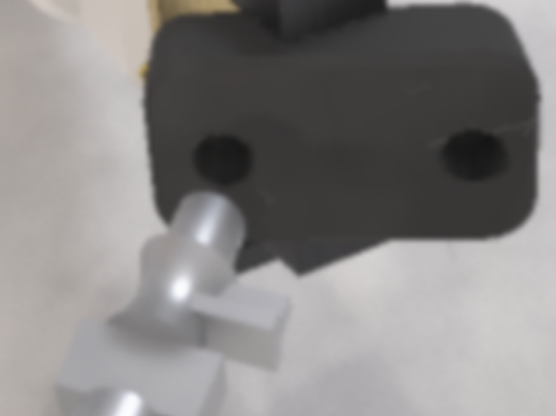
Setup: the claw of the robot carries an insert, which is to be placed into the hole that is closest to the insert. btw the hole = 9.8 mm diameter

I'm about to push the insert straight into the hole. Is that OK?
Not yet. Tilt the insert's tail end 16 degrees to the right and 8 degrees nearer to the camera, pivoting on its tip. Shift the insert 1.1 mm to the right and 7.0 mm further from the camera. Then guide it straight in.

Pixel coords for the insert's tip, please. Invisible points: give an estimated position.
(213, 217)

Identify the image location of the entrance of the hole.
(222, 161)

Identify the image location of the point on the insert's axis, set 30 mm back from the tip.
(132, 403)

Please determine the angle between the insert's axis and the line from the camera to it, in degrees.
50 degrees

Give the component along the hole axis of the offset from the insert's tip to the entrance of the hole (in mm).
21.9 mm

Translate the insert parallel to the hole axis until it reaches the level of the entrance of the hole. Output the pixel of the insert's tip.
(216, 123)
